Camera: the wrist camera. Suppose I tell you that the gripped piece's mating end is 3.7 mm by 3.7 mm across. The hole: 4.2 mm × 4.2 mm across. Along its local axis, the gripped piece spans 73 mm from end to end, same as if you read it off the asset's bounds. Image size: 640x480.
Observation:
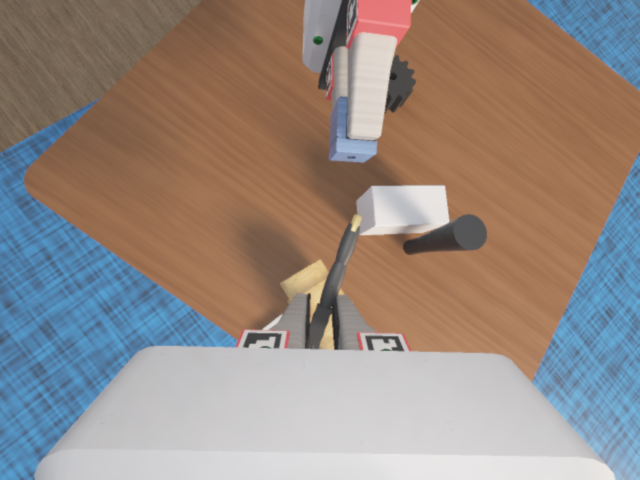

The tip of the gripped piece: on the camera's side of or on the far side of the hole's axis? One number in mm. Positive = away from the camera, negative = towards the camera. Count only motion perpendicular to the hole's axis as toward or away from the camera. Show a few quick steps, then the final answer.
Tip at (358, 215), hole at (351, 157)
Gap along the axis ≈ 26.8 mm
Pushed straight in, it lands at (360, 156)
Its miss has a component of 1.0 px towards the camera
Scale that way ≈ 0.51 px/mm
Offset = 1.0 / 0.51 = 2.0 mm
Final answer: -2.0

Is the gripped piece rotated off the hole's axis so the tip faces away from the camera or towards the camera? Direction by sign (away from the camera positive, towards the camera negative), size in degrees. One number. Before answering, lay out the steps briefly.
If it were straight, the gripped piece would be seen about 88° from end-on
It's seen about 83° from end-on
Its rear end leans 88 - 83 = 5° towards the camera, so its tip points away from the camera
Final answer: 5
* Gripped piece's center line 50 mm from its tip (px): (321, 317)
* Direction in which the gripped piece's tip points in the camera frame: [0.34, -0.94, 0.00]
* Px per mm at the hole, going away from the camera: 0.5
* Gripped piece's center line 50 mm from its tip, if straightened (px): (353, 321)
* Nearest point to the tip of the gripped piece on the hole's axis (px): (349, 215)
